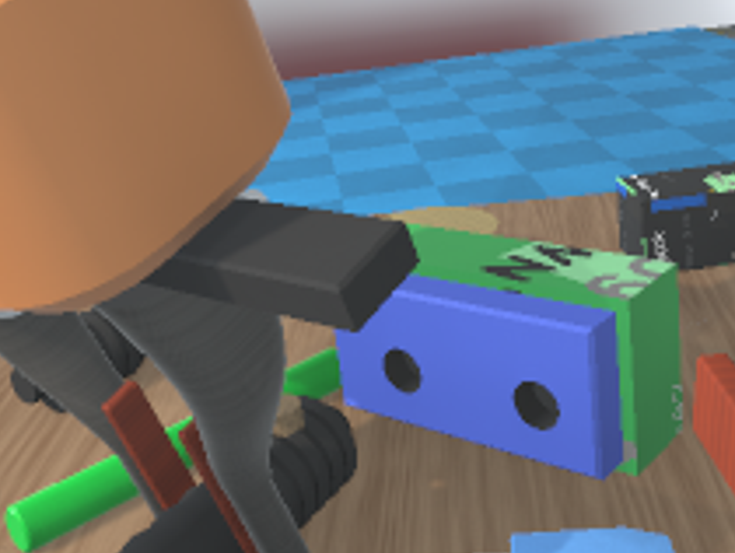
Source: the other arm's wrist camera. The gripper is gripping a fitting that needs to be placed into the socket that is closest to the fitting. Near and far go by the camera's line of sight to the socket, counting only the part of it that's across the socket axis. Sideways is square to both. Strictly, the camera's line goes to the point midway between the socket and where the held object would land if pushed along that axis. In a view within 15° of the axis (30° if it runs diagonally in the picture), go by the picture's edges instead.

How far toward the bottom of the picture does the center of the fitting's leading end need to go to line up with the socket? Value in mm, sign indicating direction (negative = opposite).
-1

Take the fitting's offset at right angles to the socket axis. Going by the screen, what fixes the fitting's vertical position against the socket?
Bring it higher

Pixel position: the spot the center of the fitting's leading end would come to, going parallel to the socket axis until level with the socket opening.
(396, 382)

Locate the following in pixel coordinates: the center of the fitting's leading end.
(331, 425)

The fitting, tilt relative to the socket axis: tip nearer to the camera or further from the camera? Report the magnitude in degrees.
8.4° further

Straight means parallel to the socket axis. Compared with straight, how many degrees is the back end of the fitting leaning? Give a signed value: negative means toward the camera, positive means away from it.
-8.4°

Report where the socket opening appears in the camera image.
(401, 371)

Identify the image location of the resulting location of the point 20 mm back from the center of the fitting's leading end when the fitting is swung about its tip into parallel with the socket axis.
(253, 478)

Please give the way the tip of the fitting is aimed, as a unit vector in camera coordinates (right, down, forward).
[0.49, -0.31, 0.82]

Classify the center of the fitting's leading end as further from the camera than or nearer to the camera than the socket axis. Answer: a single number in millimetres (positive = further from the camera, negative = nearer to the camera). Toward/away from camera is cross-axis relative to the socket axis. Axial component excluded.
3

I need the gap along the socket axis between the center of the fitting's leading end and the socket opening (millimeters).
19

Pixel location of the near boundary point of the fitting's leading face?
(345, 415)

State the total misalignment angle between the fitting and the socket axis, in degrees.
10.2
